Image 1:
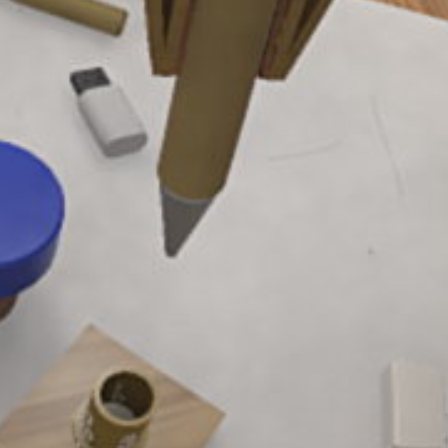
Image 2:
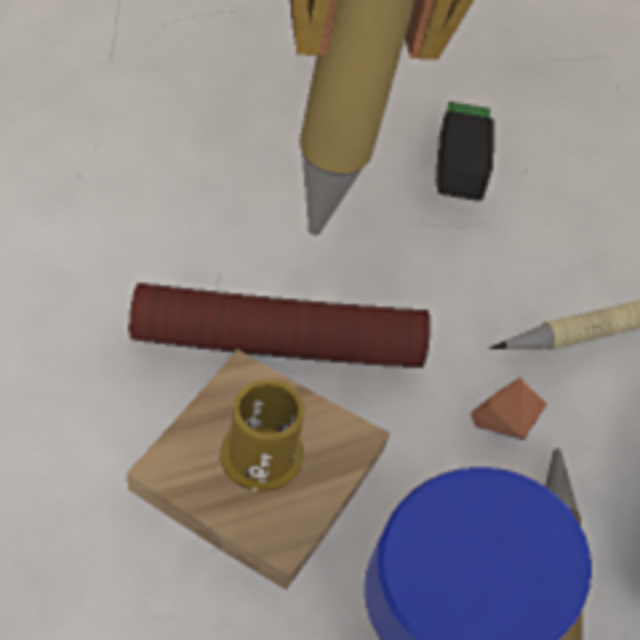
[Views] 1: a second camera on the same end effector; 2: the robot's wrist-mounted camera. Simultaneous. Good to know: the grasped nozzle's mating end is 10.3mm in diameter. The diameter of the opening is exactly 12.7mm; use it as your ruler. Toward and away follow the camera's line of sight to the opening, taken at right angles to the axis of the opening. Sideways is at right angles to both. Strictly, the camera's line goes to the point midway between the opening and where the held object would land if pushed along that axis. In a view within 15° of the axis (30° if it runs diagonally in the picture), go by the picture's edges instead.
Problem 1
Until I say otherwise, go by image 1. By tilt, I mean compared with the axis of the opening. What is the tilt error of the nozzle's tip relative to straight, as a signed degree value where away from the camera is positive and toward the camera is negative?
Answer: -2°
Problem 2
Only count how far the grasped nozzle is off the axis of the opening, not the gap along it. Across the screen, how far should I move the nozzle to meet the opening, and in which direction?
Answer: 3.5 mm to the right
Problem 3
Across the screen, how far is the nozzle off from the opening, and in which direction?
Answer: 3.5 mm to the left
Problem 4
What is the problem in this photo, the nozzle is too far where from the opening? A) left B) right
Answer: A
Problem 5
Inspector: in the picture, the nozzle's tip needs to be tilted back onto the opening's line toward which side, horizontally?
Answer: Left
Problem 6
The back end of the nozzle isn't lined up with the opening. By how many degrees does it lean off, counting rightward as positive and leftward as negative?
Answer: -5°
